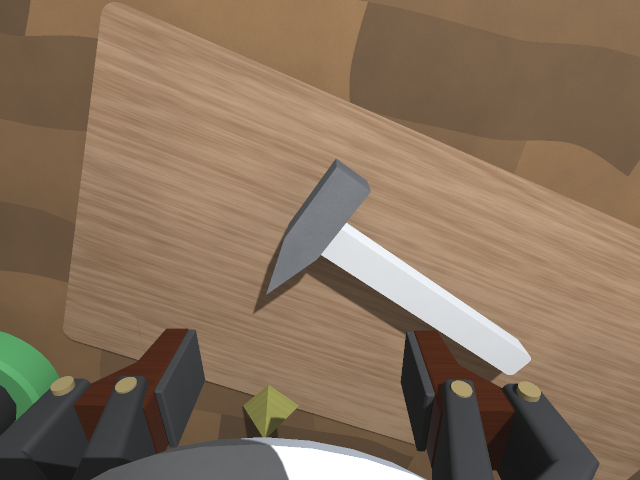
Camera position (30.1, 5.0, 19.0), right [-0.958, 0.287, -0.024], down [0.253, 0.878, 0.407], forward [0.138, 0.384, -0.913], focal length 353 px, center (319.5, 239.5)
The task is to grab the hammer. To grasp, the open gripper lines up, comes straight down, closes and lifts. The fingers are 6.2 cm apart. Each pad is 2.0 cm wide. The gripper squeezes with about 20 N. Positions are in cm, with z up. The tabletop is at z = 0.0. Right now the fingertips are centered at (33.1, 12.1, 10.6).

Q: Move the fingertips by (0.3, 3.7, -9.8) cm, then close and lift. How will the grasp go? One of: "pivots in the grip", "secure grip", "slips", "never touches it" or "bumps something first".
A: bumps something first

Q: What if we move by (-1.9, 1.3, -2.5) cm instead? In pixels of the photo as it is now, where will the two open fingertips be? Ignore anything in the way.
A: (283, 325) and (448, 326)

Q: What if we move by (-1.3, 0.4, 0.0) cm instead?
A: (244, 354) and (448, 356)
